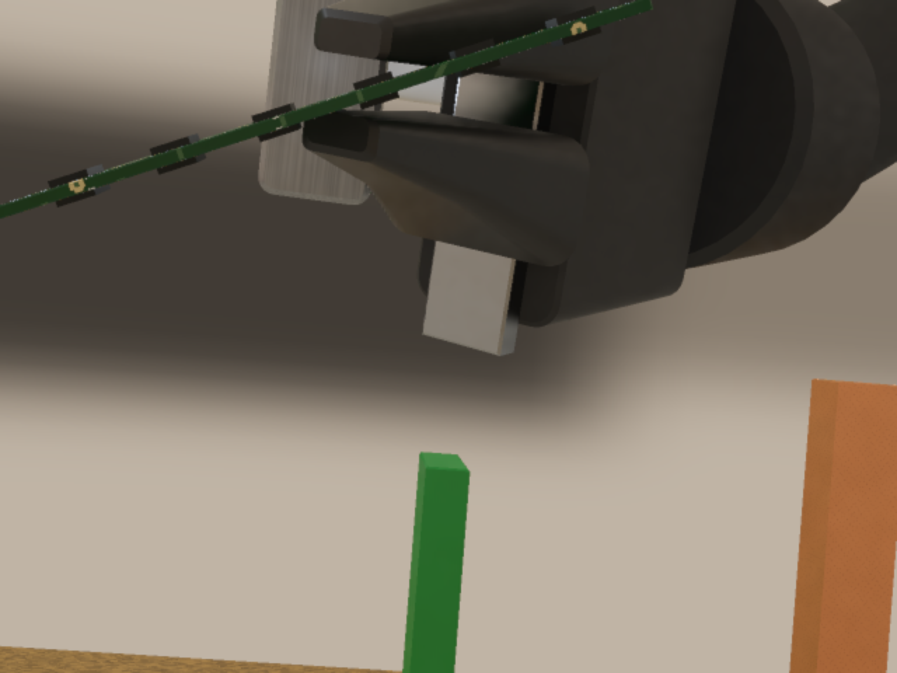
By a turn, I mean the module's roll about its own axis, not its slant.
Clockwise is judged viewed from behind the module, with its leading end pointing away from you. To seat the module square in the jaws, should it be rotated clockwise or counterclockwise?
counterclockwise
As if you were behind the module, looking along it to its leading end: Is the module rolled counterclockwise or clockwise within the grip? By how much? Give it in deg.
clockwise, 26°
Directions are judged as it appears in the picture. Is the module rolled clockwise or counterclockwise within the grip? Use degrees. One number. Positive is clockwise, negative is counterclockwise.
-26
